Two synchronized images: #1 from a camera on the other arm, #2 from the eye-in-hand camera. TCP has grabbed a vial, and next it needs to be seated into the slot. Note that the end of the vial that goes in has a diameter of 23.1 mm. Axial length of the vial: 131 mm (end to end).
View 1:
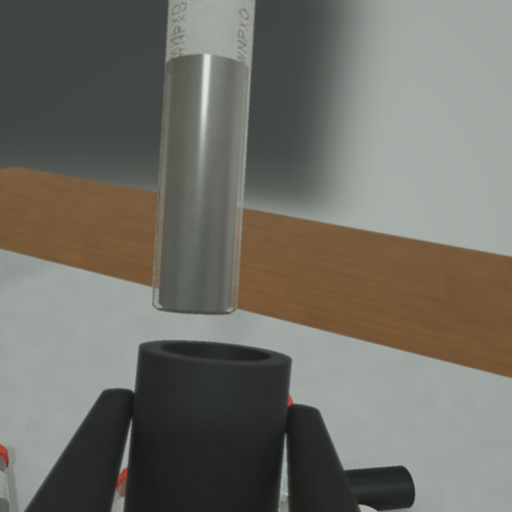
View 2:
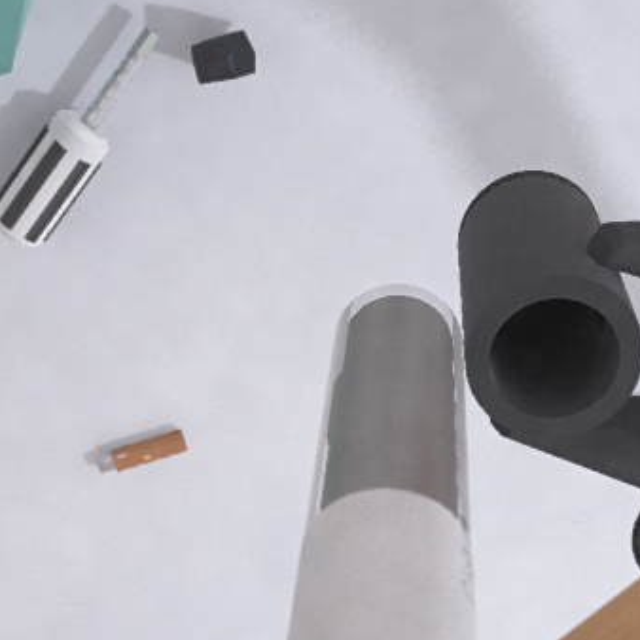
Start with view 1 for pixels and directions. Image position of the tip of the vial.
(194, 311)
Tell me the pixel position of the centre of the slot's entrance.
(215, 351)
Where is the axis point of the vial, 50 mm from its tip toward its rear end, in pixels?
(204, 126)
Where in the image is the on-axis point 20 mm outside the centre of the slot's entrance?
(224, 260)
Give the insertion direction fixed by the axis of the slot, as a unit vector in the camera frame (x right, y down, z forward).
[-0.09, 1.00, -0.01]
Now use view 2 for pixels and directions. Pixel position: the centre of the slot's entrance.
(554, 360)
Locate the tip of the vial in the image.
(398, 341)
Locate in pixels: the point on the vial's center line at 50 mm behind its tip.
(390, 497)
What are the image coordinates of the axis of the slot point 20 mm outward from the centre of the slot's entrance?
(564, 410)
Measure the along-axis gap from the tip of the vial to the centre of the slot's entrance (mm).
6.4 mm
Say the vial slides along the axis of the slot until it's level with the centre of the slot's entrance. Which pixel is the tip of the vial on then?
(398, 327)
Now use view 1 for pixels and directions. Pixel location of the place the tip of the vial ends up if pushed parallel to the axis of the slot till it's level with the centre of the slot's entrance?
(192, 334)
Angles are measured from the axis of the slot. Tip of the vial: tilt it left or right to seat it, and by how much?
Left by 2°
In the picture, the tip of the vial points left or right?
right
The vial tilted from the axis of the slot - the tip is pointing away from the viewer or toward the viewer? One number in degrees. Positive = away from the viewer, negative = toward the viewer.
1
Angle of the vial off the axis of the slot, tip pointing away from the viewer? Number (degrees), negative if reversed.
1
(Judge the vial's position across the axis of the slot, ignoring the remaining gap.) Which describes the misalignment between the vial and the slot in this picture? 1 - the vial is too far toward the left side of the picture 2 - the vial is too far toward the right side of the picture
1
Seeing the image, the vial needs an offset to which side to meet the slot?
The right
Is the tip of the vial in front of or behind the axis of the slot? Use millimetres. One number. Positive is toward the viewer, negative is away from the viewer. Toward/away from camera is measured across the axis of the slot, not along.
-29.1
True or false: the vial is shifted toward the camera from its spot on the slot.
False
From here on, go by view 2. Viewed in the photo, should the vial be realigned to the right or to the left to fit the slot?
Right
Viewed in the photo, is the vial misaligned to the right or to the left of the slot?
Left
